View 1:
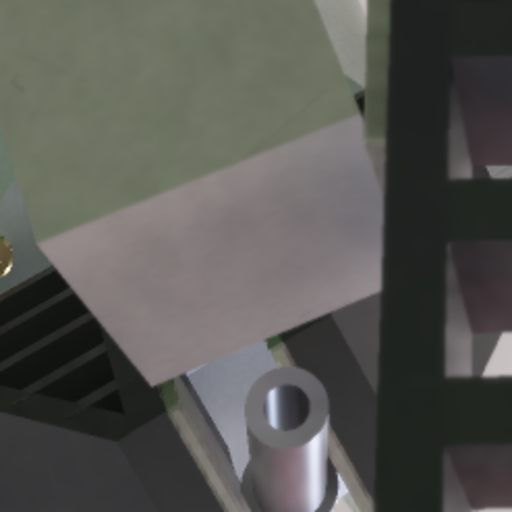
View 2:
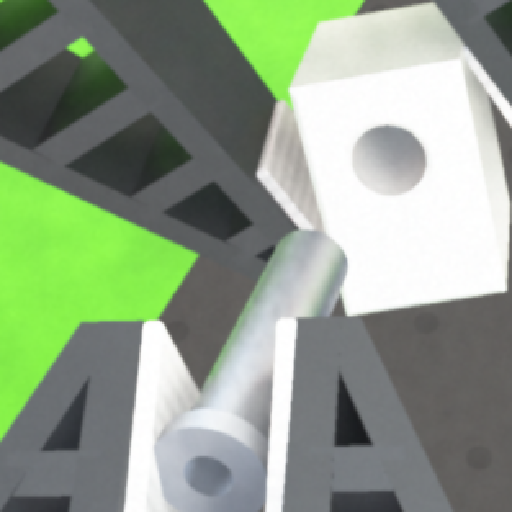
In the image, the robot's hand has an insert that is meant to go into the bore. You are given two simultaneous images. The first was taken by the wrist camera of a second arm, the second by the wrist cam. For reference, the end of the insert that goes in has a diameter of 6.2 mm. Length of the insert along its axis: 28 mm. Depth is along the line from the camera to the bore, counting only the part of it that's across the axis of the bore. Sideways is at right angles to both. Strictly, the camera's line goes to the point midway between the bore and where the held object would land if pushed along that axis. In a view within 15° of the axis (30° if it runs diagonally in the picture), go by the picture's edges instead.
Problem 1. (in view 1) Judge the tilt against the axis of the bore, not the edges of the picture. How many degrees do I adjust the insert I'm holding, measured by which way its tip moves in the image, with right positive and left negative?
-7°

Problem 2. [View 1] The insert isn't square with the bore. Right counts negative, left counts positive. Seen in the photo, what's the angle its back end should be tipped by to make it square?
-7°

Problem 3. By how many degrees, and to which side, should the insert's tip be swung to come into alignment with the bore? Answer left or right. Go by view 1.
7 degrees, left

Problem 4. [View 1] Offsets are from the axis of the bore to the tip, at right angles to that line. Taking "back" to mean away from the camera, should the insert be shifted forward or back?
back

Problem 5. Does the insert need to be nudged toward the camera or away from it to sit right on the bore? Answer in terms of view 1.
Away from it

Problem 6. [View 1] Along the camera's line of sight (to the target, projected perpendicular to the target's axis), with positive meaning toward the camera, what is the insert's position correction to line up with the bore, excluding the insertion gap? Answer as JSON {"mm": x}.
{"mm": -2}

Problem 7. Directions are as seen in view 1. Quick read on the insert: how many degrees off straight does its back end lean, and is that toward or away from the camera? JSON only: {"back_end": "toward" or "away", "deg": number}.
{"back_end": "away", "deg": 7}

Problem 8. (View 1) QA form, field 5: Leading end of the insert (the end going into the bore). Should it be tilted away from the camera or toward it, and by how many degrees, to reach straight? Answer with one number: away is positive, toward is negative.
7°

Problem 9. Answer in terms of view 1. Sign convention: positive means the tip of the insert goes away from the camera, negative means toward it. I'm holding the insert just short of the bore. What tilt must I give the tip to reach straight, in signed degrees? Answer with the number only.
7

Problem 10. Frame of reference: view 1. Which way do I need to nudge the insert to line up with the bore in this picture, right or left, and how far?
Right, 4 mm

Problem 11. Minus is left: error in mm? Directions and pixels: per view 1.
-4 mm

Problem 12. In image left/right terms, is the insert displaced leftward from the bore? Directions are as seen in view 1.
Yes
